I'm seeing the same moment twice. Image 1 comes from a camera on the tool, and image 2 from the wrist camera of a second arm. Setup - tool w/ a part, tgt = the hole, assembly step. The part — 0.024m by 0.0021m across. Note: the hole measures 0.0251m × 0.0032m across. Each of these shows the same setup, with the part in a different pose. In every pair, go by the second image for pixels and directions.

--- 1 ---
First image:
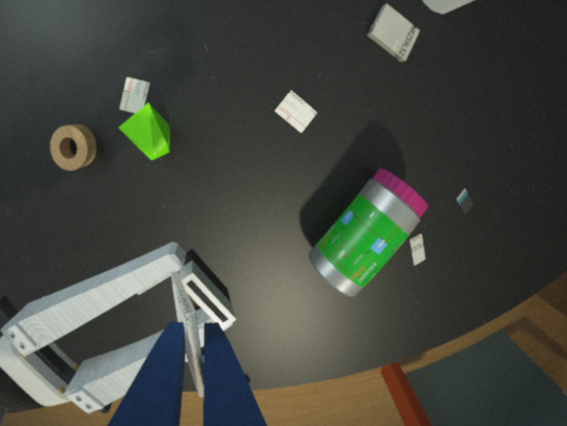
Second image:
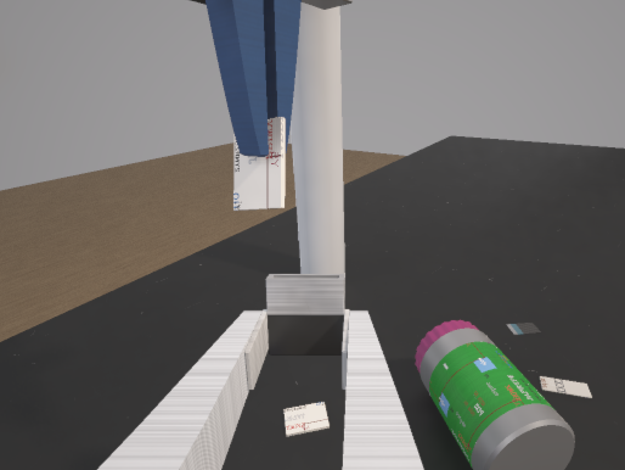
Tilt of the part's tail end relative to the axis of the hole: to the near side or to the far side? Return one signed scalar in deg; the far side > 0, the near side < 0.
+11.7
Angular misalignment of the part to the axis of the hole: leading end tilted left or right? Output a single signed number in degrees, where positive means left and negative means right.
+2.0
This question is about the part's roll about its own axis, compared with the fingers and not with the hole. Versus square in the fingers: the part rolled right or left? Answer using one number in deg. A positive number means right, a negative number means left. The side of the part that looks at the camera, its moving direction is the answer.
+6.6
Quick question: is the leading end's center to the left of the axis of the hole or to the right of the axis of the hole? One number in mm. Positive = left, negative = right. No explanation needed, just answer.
+16.6
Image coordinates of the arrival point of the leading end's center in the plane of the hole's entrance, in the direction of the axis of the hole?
x=261, y=276

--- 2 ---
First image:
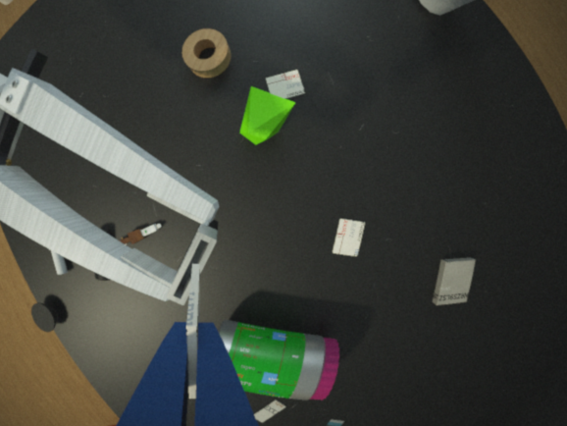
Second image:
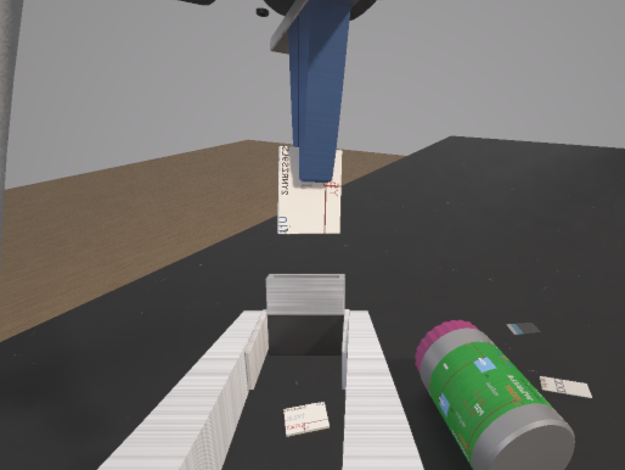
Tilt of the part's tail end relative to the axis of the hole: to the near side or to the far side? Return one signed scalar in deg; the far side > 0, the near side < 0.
+4.8
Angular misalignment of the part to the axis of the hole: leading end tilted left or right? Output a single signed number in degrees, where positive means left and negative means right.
+2.6
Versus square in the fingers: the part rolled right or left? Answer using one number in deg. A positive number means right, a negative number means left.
0.0
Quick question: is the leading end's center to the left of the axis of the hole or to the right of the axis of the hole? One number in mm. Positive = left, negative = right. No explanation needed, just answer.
-1.7
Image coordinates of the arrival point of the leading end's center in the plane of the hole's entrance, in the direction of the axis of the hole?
x=310, y=273
